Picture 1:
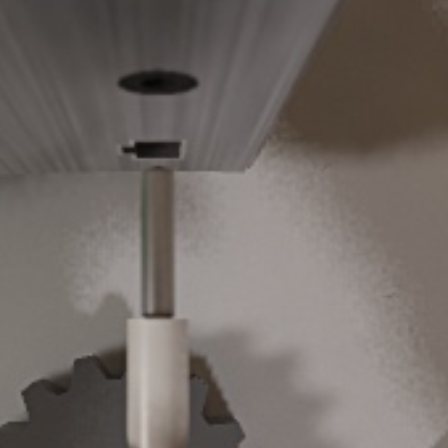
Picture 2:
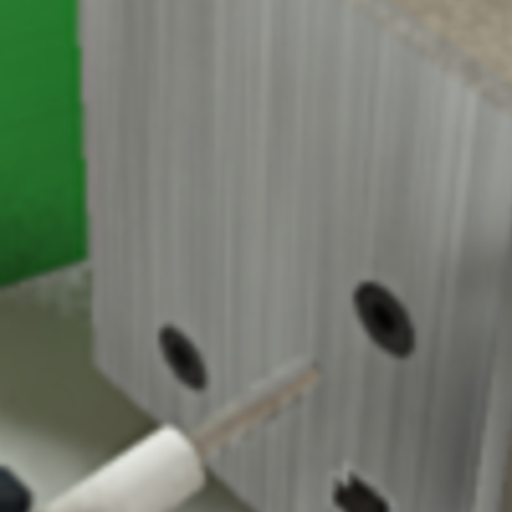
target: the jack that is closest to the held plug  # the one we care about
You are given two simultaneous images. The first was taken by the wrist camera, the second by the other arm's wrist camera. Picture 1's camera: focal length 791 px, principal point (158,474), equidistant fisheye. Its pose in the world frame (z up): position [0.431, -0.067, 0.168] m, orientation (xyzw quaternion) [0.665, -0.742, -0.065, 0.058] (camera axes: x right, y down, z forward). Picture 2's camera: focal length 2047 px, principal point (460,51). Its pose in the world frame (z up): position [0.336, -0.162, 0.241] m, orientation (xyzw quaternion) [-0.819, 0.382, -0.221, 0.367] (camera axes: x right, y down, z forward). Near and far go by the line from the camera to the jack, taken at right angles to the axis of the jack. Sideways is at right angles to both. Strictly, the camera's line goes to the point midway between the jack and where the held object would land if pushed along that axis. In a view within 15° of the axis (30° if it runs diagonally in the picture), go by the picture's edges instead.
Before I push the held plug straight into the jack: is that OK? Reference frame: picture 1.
Yes. It's lined up and straight, so guide it straight in.
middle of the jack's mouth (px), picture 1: (158,83)
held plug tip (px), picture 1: (158,169)
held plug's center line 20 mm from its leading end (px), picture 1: (158,336)
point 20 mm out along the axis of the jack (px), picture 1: (158,244)
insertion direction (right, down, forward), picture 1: [0.00, -0.98, -0.17]
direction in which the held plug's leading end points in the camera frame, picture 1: [0.00, -0.98, -0.17]
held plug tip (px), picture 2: (312,368)
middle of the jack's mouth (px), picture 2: (384,319)
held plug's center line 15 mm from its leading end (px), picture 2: (204,442)
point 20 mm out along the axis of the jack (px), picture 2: (247,413)
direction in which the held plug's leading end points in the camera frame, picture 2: [0.69, -0.41, 0.59]
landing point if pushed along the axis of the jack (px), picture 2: (384,319)
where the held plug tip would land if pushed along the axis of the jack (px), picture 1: (158,83)
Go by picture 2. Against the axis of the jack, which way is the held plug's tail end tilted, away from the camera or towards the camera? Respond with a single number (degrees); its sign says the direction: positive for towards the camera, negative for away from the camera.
0
